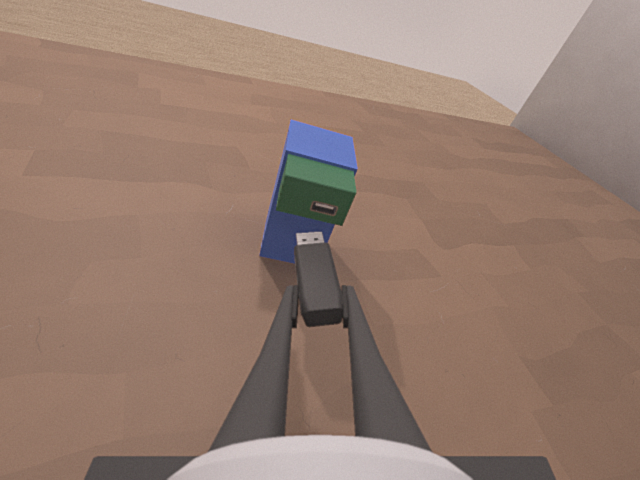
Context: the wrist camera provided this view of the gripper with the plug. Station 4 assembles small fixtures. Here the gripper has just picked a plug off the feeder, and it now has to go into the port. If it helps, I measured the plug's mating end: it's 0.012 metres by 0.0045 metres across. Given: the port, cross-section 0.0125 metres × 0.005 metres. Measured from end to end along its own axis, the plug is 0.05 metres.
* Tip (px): [309, 236]
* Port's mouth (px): [324, 208]
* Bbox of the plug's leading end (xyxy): [296, 231, 321, 241]
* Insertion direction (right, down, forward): [0.00, -0.65, 0.76]
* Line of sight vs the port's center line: 35°
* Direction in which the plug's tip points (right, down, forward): [-0.13, -0.59, 0.80]
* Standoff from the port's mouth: 25 mm
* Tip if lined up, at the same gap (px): [324, 238]
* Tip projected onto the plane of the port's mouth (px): [310, 206]

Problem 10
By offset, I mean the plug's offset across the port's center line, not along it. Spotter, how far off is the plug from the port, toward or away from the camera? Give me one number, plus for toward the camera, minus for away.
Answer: +1 mm

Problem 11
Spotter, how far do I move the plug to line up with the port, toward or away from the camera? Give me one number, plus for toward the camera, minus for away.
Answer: -1 mm

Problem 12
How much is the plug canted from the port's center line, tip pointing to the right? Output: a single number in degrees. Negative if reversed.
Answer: -7

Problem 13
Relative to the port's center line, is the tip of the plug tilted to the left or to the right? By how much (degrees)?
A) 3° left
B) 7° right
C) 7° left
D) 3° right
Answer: C

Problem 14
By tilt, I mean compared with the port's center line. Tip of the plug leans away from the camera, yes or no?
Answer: Yes

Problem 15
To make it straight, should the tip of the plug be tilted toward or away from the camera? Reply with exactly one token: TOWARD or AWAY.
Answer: TOWARD

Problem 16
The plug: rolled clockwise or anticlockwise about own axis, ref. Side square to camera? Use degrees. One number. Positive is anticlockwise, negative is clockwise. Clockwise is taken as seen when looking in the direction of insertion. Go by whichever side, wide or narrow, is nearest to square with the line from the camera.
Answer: -7

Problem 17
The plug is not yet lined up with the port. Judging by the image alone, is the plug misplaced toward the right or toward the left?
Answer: Toward the left

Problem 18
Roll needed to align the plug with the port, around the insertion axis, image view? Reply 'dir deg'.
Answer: cw 17

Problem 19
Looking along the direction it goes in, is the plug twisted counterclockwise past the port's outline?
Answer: Yes.
